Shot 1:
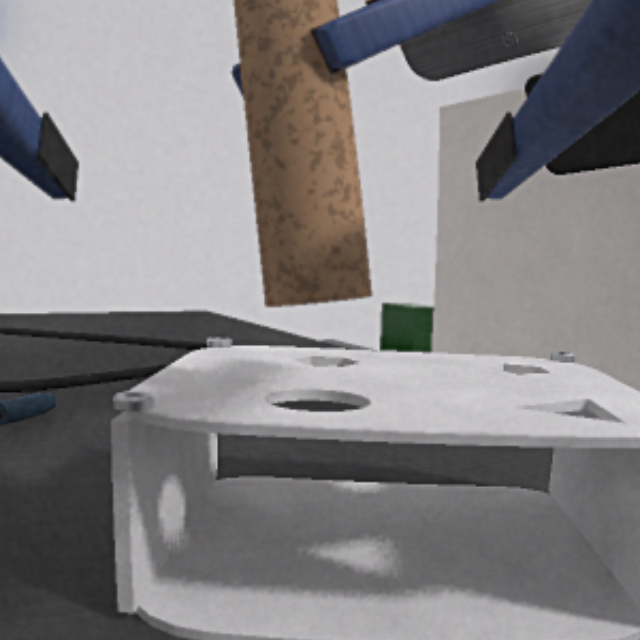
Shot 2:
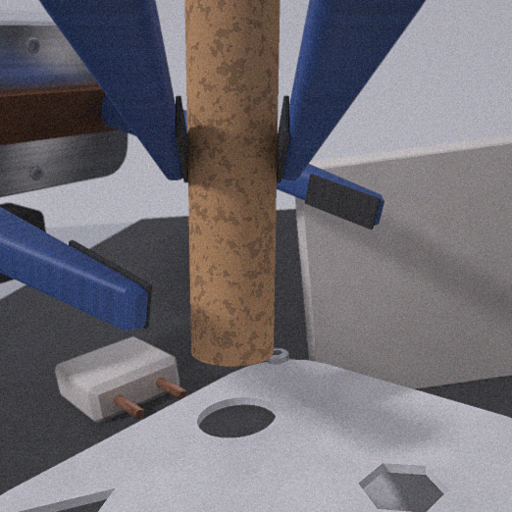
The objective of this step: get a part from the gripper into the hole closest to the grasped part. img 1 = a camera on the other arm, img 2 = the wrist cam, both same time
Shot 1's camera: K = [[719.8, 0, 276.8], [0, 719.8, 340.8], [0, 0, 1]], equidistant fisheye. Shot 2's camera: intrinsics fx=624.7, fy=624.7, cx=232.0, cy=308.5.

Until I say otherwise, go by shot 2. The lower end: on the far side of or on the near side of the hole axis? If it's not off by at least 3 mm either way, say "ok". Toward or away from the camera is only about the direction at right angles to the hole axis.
ok
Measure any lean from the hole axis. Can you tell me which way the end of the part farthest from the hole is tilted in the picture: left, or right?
Right
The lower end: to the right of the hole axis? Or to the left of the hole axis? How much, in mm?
Right, 1.1 mm
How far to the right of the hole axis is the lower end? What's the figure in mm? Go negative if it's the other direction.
1.1
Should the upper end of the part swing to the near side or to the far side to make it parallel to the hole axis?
Near side
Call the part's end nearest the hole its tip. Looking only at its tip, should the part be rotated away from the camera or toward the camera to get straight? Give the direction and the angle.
Away from the camera, 4°
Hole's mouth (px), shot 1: x=317, y=399
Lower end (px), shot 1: x=318, y=301
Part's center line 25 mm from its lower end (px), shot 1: x=304, y=164
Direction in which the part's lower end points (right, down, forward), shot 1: [0.10, 0.99, 0.08]
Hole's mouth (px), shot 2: x=236, y=416
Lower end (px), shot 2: x=232, y=351
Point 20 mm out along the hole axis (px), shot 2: x=226, y=342
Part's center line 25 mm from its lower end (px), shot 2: x=232, y=247
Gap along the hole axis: 17.8 mm
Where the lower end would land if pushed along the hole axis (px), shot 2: x=241, y=417
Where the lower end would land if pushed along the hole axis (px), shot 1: x=315, y=398
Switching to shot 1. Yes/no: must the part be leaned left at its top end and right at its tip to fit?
no
